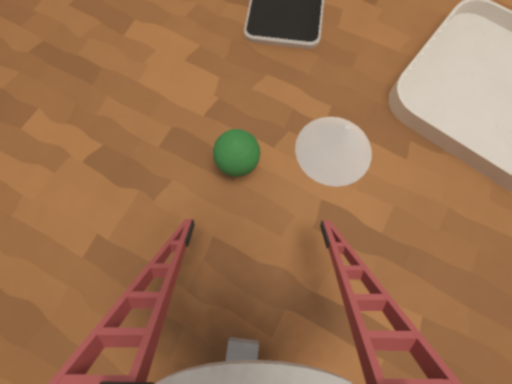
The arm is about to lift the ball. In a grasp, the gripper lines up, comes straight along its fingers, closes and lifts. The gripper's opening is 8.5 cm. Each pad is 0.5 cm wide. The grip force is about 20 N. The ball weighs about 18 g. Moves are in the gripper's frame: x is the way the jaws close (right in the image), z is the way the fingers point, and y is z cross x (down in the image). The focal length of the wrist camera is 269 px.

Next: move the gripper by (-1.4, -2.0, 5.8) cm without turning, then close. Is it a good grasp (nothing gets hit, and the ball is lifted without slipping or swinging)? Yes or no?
Yes
